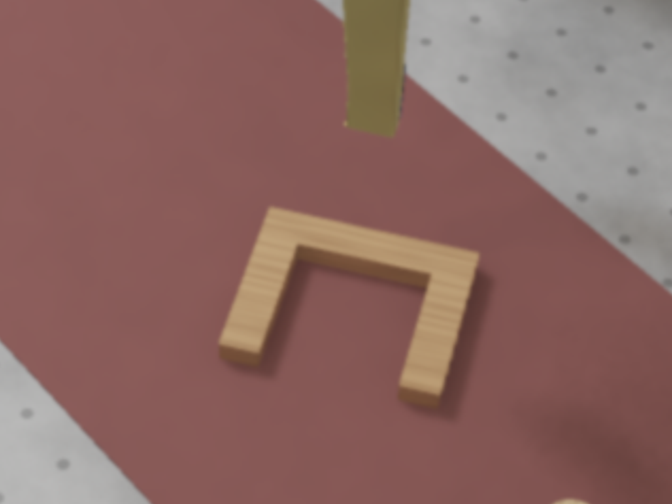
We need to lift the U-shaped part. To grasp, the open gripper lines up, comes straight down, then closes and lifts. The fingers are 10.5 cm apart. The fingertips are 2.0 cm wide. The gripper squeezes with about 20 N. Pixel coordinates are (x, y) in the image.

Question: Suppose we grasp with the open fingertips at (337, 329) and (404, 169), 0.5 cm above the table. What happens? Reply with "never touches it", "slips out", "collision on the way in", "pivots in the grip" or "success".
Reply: success
